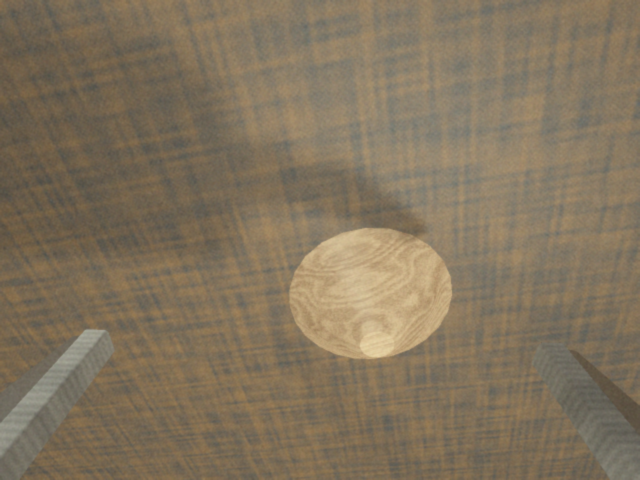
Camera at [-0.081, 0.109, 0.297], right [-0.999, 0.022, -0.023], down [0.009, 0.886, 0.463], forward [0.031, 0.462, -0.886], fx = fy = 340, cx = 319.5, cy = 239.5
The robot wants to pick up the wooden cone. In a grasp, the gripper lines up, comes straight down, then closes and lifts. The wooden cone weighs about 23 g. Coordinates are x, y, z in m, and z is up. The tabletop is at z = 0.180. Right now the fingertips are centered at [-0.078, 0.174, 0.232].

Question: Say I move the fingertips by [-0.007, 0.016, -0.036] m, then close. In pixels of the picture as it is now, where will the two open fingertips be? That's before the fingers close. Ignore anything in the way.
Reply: [197, 301] and [489, 309]

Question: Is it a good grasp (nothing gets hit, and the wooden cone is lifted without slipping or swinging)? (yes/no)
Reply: no

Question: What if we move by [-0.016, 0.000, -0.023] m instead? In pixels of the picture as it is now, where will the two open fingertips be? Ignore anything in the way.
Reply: [202, 287] and [545, 296]

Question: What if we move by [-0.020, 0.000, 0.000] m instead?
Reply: [189, 340] and [615, 352]
